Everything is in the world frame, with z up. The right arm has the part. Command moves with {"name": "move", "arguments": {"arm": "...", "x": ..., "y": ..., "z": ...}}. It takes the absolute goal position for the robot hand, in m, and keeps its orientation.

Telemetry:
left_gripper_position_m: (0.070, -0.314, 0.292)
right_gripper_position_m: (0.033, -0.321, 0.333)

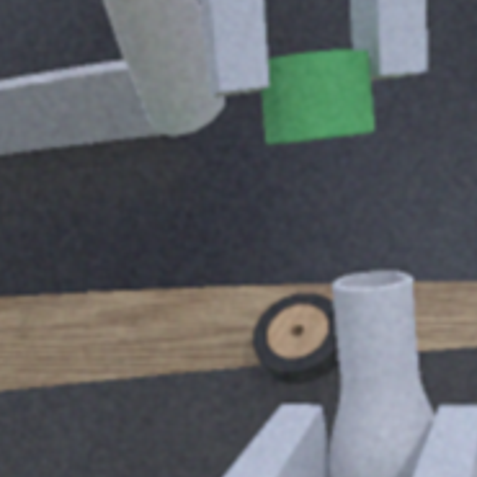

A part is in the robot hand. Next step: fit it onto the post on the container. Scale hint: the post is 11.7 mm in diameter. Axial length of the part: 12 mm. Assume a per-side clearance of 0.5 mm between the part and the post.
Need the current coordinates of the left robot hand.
(0.070, -0.314, 0.292)
